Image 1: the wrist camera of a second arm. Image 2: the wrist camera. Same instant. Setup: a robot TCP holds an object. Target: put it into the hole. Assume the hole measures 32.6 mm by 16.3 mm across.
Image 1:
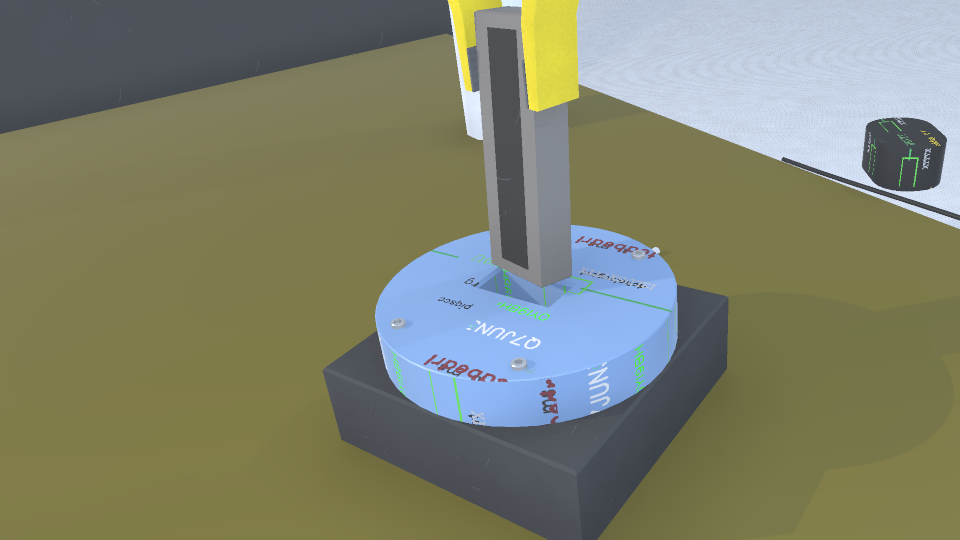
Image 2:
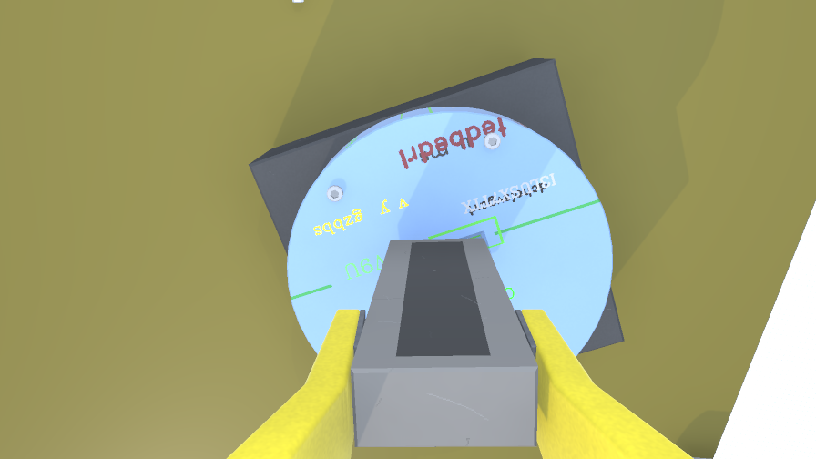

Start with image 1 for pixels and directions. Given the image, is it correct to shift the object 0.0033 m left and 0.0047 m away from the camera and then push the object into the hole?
No. That move goes the wrong way. Tilt the object's rear end 3° left and 5° toward the camera, pivoting on its tip. Twist it 17° counterclockwise, as seen from its rear end. Move the object 0.0033 m left and 0.0047 m toward the camera. Then push it straight in.
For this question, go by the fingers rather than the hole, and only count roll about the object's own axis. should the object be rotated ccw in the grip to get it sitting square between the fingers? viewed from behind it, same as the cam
no
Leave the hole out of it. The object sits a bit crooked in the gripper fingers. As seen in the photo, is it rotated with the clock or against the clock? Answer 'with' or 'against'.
against
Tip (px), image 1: (530, 270)
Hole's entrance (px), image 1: (523, 285)
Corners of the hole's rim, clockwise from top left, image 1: (477, 285), (502, 266), (572, 284), (548, 305)
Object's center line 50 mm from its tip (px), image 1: (524, 142)
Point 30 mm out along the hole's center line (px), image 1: (515, 213)
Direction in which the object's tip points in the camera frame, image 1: [0.07, 0.91, 0.40]
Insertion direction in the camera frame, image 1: [0.13, 0.87, 0.47]
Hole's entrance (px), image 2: (442, 270)
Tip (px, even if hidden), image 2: (437, 259)
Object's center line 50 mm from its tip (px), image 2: (439, 313)
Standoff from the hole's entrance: 0.0033 m
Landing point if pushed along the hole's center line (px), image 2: (436, 256)
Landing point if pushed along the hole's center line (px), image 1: (531, 278)
